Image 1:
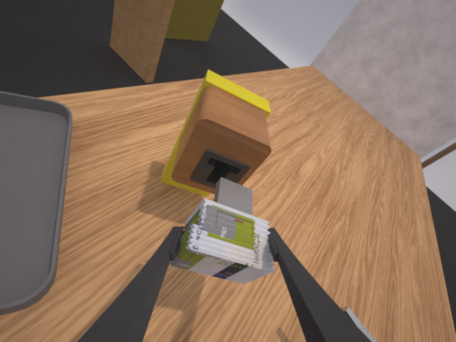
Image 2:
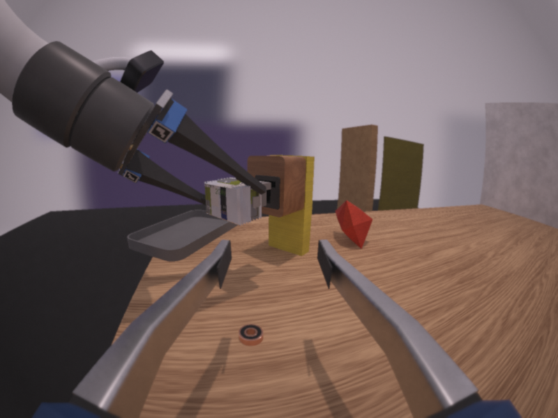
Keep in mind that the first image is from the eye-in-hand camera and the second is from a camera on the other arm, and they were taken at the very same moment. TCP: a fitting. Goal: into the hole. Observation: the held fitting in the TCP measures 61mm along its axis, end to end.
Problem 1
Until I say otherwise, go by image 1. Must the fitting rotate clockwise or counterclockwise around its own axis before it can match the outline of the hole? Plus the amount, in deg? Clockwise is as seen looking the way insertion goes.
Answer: 1° counterclockwise

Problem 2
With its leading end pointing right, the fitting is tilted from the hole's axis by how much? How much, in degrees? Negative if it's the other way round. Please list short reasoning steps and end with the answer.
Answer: Leading end at (228, 192)
50 mm back along its center line: (222, 252)
If it were straight, that would be at (226, 252)
The difference has a component of 4.1 px left
At about 1.52 px/mm, that's 4.1 / 1.52 = 2.7 mm
Its rear end leans asin(2.7 / 50) = 3° that way, so its leading end points right
So: +3
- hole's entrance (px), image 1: (218, 173)
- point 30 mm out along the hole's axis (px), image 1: (216, 202)
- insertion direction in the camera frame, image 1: [0.03, -0.74, 0.67]
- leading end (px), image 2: (262, 192)
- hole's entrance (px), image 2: (266, 191)
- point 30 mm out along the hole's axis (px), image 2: (249, 194)
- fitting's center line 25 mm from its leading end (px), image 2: (246, 196)
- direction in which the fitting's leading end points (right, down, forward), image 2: [0.64, -0.20, 0.74]
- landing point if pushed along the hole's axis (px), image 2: (271, 191)
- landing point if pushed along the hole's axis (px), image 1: (229, 176)

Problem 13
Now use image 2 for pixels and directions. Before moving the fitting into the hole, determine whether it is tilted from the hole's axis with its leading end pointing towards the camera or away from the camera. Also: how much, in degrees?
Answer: 3° towards

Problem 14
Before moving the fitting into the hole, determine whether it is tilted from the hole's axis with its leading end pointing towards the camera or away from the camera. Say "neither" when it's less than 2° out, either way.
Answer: towards

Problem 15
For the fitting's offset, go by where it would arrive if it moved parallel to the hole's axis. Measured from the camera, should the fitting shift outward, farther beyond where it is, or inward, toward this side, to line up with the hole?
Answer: Outward

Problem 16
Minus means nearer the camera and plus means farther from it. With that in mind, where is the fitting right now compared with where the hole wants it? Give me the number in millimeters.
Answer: -8.9 mm
